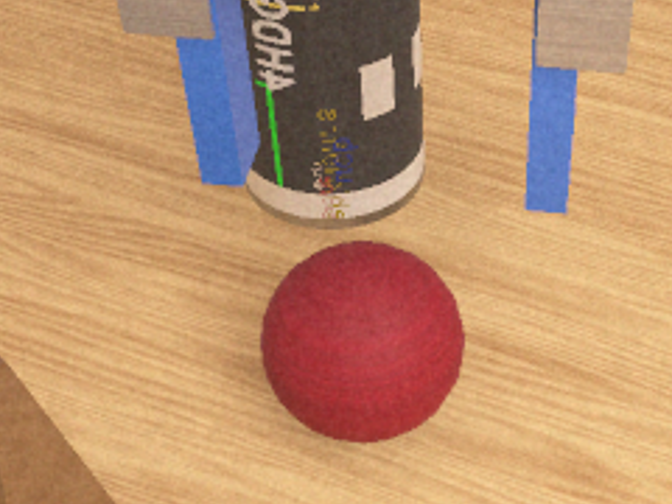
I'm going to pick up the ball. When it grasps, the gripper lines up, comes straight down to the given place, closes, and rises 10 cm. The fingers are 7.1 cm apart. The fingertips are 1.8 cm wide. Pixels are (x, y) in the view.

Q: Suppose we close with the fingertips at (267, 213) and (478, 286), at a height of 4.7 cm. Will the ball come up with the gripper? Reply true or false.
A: false
